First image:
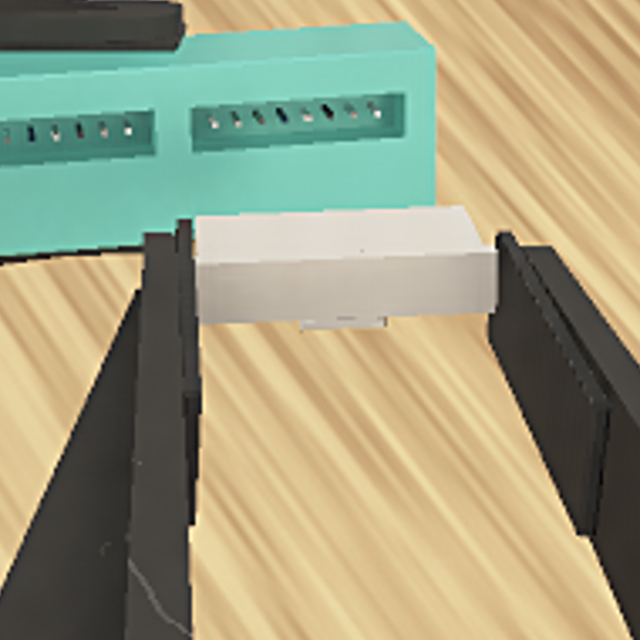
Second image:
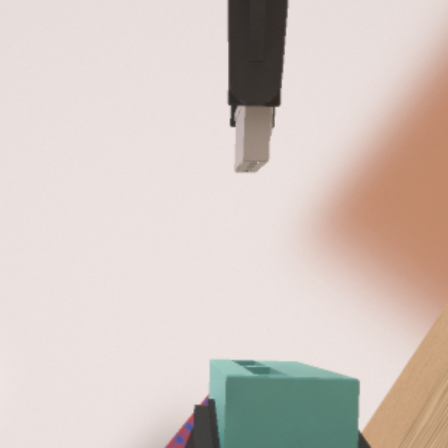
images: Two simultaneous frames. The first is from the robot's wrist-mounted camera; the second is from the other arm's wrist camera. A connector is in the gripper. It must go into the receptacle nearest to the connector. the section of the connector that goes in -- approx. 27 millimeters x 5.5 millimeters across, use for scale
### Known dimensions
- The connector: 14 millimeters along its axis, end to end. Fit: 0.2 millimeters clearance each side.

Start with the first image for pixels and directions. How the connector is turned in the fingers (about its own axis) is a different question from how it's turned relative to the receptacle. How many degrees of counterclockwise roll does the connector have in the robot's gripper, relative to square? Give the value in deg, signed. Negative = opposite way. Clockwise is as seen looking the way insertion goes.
4.5
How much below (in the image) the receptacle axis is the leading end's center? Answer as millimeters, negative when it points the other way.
-1.3
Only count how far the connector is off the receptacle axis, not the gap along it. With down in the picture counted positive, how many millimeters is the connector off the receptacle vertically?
-1.3 mm
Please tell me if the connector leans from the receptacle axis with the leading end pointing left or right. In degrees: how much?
right, 6.8 deg
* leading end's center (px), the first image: (329, 235)
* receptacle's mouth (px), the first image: (299, 122)
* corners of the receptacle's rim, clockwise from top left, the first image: (190, 107), (405, 92), (405, 137), (191, 153)
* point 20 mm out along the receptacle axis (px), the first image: (333, 170)
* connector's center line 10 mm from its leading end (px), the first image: (339, 271)
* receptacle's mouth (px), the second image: (248, 362)
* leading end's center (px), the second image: (250, 167)
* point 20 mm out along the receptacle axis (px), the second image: (250, 278)
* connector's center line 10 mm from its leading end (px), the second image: (251, 122)
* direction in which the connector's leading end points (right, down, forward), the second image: [-0.03, 0.99, 0.12]
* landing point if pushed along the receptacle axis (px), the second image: (244, 363)
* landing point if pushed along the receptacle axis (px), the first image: (253, 114)
